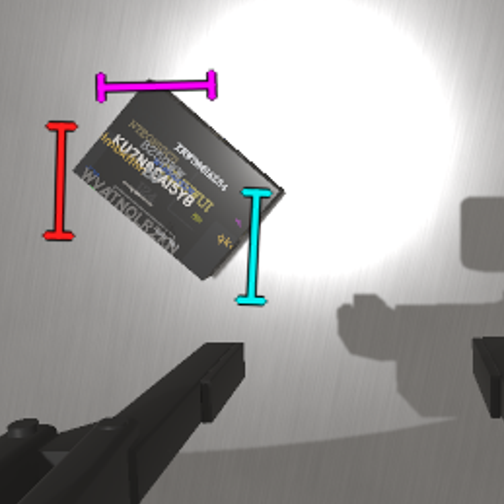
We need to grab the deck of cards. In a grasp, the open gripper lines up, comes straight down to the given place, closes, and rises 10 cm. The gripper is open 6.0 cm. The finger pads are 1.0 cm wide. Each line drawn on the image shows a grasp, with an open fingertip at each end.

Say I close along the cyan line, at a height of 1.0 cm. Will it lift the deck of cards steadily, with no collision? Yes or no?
No
